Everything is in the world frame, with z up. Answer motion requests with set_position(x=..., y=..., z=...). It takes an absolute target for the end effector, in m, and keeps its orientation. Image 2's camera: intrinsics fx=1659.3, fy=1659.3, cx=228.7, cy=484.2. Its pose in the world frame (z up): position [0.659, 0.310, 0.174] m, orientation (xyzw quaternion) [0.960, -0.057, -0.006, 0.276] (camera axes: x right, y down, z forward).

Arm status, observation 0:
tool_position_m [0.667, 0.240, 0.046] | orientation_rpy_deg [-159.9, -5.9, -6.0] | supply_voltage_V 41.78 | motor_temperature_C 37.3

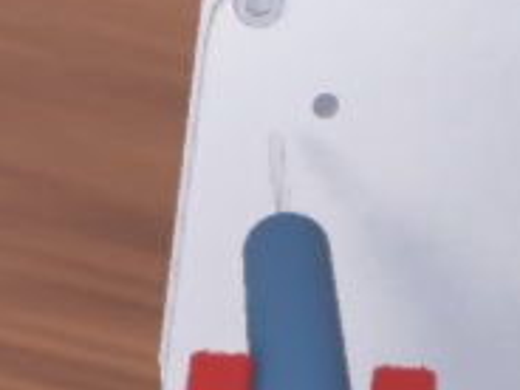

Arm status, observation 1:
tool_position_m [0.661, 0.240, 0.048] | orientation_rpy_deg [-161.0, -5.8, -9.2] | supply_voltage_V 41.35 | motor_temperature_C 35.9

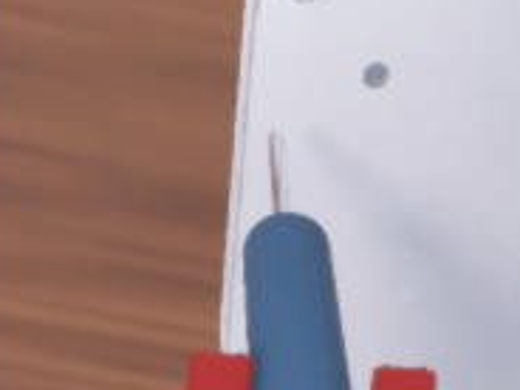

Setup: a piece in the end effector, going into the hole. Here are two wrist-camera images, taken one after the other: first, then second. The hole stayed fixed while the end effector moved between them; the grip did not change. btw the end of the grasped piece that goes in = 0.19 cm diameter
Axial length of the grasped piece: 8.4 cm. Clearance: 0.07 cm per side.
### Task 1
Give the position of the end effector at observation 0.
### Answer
[0.667, 0.240, 0.046]
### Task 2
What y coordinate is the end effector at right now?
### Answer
0.240 m
